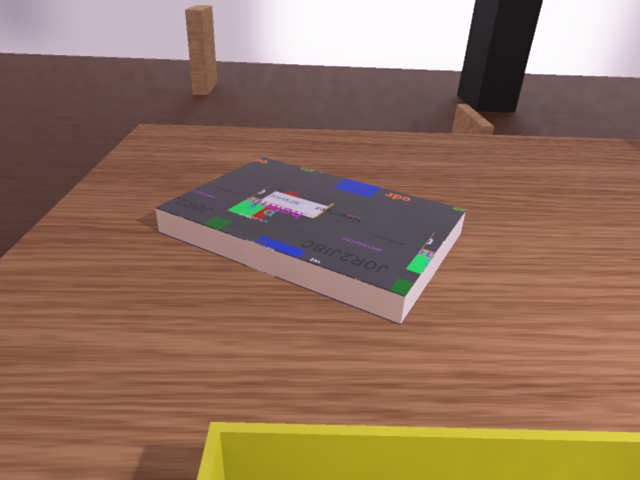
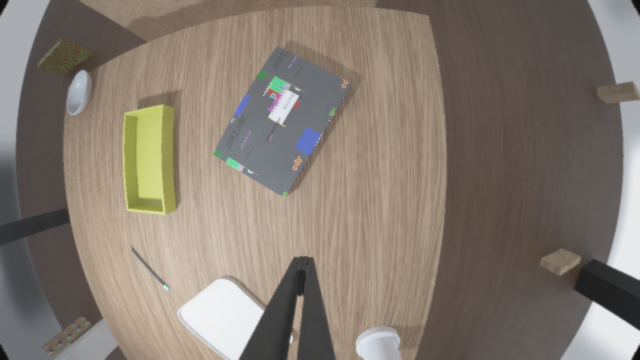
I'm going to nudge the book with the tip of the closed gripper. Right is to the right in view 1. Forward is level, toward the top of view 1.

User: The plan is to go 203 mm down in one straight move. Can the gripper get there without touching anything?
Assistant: Yes
